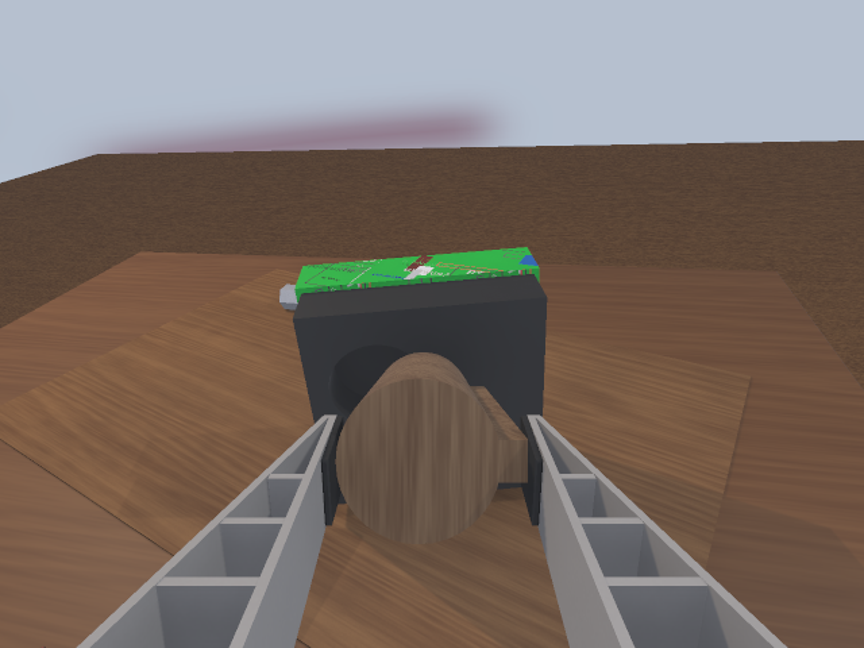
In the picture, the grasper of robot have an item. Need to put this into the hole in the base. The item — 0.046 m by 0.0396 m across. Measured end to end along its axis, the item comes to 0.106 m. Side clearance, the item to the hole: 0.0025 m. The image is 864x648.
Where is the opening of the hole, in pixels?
(378, 387)
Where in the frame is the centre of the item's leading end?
(423, 398)
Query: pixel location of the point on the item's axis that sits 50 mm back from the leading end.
(421, 419)
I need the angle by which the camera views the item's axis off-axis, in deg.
8°
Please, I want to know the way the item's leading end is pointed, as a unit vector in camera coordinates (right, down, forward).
[-0.01, -0.01, 1.00]
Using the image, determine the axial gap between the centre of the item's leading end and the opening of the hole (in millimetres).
16.1 mm
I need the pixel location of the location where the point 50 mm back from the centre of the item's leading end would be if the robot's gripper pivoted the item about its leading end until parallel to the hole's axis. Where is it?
(429, 483)
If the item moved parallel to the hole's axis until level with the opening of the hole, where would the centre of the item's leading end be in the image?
(421, 377)
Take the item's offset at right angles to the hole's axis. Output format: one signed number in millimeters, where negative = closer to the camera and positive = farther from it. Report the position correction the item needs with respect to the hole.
4.7
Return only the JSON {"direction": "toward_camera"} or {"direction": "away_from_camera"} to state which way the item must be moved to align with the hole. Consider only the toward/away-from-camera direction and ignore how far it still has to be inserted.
{"direction": "away_from_camera"}
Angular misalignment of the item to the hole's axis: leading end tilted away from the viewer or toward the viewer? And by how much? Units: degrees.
Away, 28°
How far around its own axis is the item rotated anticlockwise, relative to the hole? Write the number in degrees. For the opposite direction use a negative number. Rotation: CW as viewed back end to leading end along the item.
-5
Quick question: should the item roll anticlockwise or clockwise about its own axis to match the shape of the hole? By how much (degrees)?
Anticlockwise, 5°
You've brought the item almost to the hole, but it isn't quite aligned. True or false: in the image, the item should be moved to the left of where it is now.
True
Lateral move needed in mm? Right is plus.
-19.6 mm
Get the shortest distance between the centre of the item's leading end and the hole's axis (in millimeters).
20.2 mm
